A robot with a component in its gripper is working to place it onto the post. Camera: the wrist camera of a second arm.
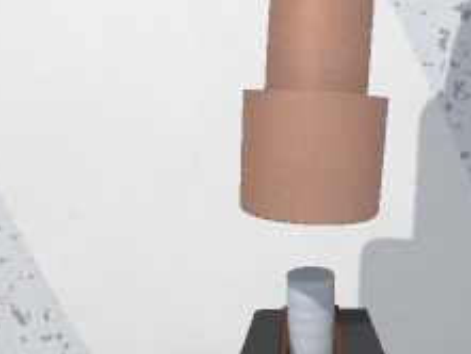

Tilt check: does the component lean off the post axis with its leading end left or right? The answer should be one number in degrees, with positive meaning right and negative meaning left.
-4
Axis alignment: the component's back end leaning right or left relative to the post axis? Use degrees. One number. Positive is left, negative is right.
-4
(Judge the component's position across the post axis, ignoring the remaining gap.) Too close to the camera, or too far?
Too close.
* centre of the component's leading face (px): [309, 208]
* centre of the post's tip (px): [310, 274]
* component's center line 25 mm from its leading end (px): [319, 31]
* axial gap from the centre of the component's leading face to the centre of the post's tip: 12 mm
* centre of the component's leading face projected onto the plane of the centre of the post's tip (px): [310, 289]
